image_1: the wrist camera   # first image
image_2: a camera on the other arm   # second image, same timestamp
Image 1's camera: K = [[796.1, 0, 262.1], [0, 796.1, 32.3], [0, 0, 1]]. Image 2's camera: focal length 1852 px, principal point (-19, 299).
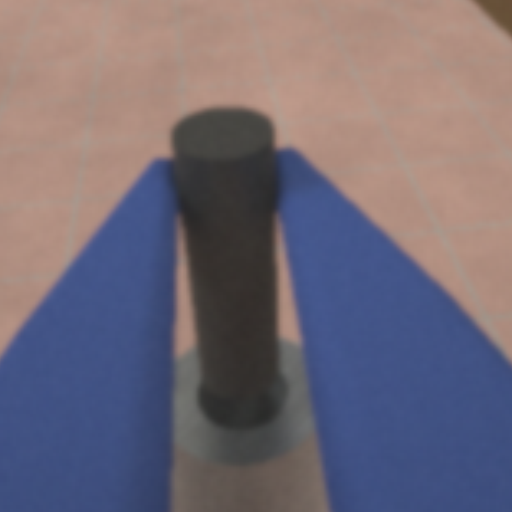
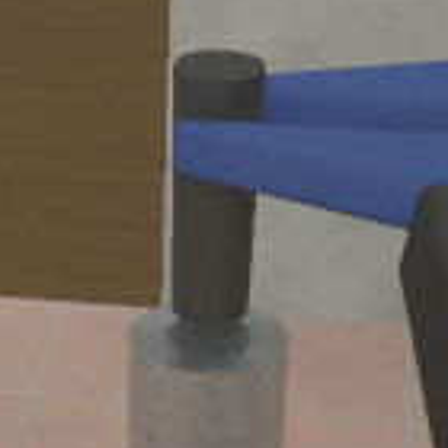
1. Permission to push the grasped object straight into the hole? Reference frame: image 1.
Yes. It's lined up and straight, so slide it straight in.
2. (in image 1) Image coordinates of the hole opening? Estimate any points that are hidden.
(242, 391)
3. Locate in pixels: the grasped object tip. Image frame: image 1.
(239, 366)
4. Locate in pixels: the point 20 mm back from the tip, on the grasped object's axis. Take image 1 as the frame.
(230, 238)
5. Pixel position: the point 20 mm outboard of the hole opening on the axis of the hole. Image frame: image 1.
(233, 267)
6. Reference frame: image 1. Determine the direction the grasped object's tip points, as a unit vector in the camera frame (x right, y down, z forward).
[0.04, 0.92, 0.39]
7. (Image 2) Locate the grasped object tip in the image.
(209, 307)
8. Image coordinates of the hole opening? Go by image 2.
(209, 334)
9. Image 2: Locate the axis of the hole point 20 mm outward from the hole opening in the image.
(214, 200)
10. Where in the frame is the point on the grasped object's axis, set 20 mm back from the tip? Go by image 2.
(215, 170)
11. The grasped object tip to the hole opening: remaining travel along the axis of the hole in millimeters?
4.3 mm
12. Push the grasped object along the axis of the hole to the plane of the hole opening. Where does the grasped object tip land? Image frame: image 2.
(208, 335)
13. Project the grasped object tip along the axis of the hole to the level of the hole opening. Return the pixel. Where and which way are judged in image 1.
(241, 391)
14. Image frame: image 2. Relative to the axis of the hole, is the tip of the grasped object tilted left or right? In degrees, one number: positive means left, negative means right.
0.0
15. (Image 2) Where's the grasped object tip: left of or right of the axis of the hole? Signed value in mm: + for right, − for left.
-0.1
